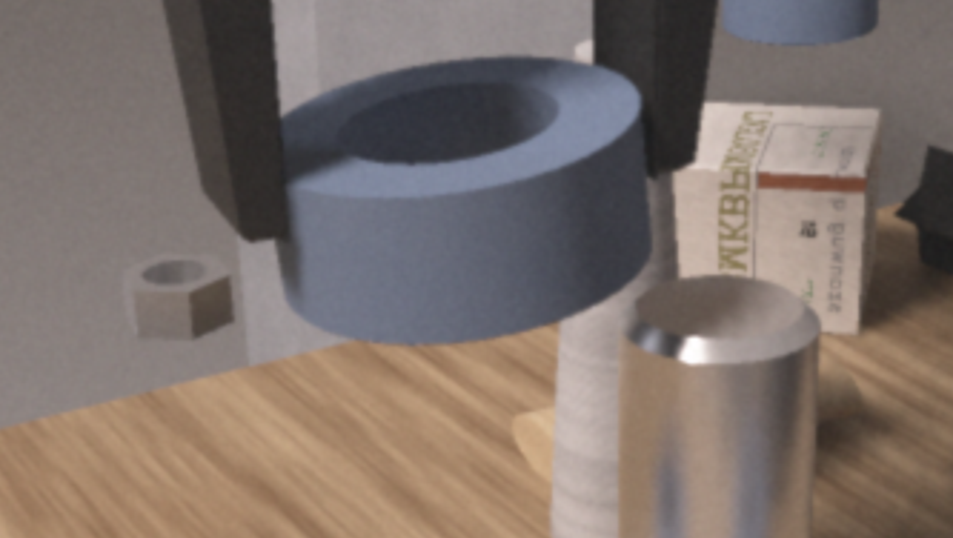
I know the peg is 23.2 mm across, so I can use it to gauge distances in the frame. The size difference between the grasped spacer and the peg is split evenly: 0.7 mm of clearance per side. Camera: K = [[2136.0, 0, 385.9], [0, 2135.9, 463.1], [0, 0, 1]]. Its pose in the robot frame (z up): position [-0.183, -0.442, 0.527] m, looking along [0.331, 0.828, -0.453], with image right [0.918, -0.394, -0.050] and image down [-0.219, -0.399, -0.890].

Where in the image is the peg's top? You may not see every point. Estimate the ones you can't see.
(719, 306)
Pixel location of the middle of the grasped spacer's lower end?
(466, 262)
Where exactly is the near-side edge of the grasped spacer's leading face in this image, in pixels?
(457, 344)
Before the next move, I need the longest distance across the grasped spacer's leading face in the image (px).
371 px
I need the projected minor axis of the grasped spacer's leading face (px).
149 px
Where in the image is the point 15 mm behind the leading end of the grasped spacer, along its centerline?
(449, 138)
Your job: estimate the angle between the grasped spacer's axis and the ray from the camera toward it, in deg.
67 degrees
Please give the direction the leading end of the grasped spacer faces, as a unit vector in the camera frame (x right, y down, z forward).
[0.14, 0.87, 0.48]
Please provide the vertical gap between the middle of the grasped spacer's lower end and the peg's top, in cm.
0.80 cm
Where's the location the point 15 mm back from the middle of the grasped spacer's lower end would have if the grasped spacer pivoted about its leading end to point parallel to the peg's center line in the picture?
(462, 135)
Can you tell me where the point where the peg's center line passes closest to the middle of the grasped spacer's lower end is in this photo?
(720, 241)
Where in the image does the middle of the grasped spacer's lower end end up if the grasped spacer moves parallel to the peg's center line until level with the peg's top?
(469, 328)
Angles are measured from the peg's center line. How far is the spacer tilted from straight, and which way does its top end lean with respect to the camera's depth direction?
2 degrees, top end toward the camera
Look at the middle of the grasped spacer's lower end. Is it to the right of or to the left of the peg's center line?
left
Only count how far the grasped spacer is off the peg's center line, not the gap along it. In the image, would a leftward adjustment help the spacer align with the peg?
No
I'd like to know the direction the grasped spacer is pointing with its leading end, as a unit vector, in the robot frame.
[0.10, -0.01, -1.00]
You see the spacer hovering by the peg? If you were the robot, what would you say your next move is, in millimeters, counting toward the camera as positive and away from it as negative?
-5.5 mm
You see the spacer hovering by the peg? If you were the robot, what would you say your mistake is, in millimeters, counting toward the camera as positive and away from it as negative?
+5.5 mm
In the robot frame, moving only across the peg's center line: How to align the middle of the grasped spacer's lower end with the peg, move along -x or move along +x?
+x
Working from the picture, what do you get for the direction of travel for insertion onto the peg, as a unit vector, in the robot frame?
[0.00, 0.00, -1.00]
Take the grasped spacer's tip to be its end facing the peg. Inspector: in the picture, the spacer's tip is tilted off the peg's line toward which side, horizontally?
Right
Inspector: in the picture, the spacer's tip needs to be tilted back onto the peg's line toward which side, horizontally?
Left
